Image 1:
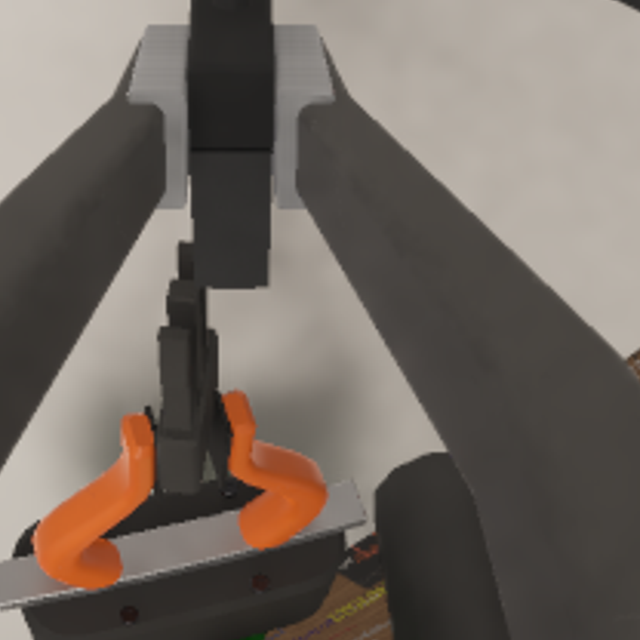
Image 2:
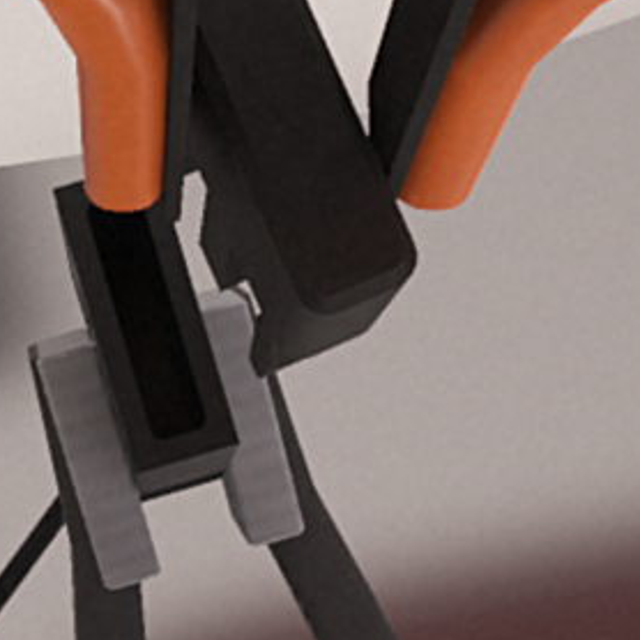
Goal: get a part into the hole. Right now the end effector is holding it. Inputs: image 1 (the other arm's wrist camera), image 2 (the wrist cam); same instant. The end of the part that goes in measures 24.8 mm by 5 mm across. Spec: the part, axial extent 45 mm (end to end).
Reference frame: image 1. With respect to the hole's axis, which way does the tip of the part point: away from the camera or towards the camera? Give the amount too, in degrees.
0°

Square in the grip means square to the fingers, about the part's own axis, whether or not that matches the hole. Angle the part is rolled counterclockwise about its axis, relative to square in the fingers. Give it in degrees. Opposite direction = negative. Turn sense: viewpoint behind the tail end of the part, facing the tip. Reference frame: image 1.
24

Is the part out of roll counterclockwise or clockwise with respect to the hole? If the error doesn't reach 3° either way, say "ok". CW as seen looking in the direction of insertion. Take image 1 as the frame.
counterclockwise

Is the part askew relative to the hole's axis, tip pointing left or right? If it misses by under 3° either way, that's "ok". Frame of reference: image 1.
ok
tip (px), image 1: (182, 288)
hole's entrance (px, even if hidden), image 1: (231, 215)
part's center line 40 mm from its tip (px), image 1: (189, 421)
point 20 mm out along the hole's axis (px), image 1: (231, 297)
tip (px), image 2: (234, 258)
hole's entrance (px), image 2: (146, 316)
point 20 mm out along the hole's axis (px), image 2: (146, 271)
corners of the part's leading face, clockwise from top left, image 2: (160, 158), (210, 136), (307, 358), (257, 380)
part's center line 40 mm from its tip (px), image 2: (270, 109)
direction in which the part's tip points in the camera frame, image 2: [0.01, -0.01, 1.00]
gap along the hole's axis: 17.1 mm
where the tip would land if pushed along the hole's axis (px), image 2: (224, 298)
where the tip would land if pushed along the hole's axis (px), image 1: (179, 217)

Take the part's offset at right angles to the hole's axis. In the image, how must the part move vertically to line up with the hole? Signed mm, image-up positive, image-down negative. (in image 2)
-1.8 mm

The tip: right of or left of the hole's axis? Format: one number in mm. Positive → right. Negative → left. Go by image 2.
8.1
